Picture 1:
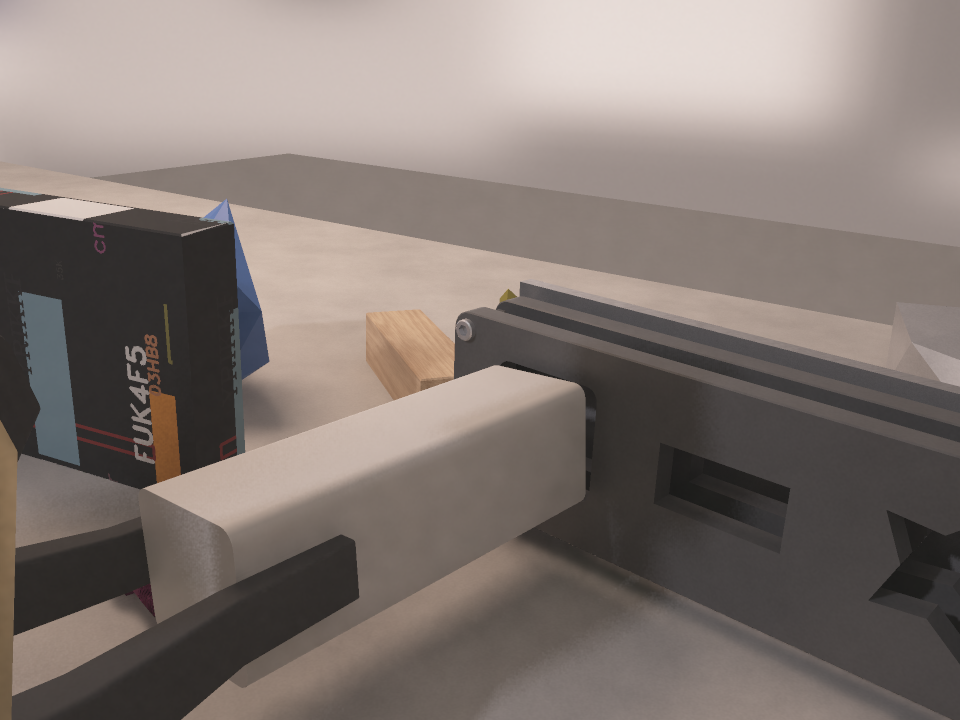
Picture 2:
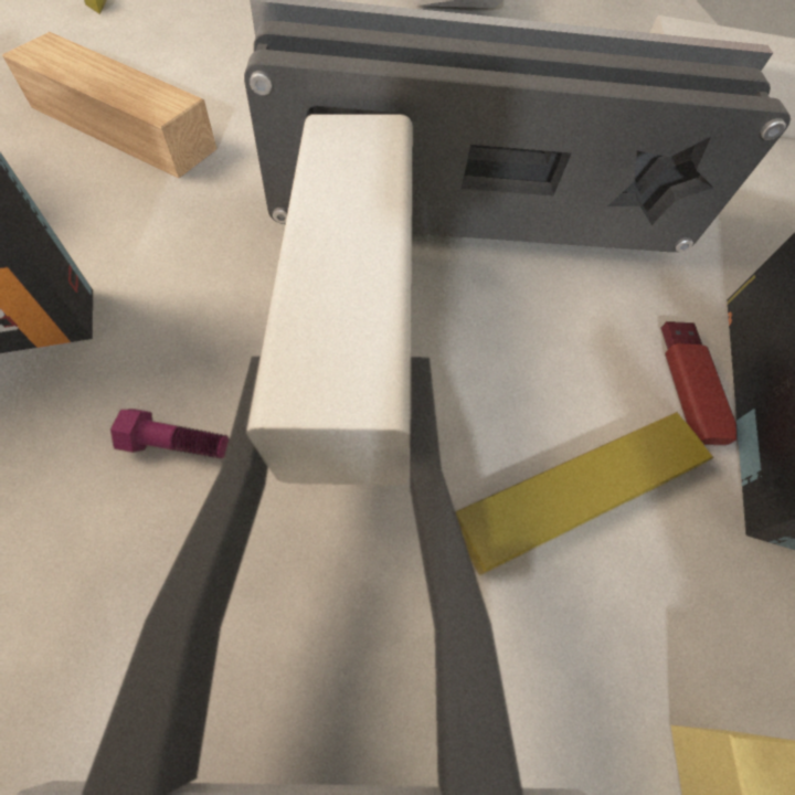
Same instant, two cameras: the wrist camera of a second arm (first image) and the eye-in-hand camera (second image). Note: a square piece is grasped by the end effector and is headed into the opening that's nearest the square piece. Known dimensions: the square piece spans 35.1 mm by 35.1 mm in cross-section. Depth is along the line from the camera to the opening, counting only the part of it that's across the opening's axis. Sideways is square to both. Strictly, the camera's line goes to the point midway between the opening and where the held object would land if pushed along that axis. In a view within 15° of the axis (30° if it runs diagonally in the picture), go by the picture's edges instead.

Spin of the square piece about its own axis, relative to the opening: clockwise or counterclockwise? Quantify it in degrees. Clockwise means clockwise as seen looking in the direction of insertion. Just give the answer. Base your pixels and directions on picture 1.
Counterclockwise, 5°

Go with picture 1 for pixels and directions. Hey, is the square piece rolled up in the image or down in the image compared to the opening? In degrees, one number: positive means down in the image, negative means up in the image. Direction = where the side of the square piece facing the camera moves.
-5

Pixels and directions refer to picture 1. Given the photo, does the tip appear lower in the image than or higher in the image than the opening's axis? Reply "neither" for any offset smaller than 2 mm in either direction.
neither

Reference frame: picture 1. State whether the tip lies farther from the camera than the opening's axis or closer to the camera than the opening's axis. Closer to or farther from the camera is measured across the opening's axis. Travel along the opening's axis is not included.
Closer
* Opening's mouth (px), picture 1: [543, 430]
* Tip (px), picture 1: [535, 432]
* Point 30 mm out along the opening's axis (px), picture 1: [473, 461]
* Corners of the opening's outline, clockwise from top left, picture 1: [499, 358], [597, 390], [588, 506], [494, 466]
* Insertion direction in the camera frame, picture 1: [0.67, -0.22, 0.71]
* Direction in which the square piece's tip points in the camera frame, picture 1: [0.67, -0.23, 0.70]
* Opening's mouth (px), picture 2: [359, 158]
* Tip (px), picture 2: [361, 164]
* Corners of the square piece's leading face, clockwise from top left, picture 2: [303, 114], [412, 115], [410, 206], [319, 205]
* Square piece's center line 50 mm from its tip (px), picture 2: [352, 270]
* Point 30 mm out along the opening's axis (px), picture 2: [354, 216]
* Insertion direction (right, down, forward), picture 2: [0.01, -0.87, 0.49]
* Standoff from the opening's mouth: 5 mm
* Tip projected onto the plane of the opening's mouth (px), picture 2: [362, 155]
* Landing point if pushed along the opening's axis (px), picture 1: [546, 427]

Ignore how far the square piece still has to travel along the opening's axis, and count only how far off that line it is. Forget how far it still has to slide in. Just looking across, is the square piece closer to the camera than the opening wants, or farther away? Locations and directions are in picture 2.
closer

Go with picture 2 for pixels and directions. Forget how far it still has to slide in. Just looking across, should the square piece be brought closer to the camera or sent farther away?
farther away
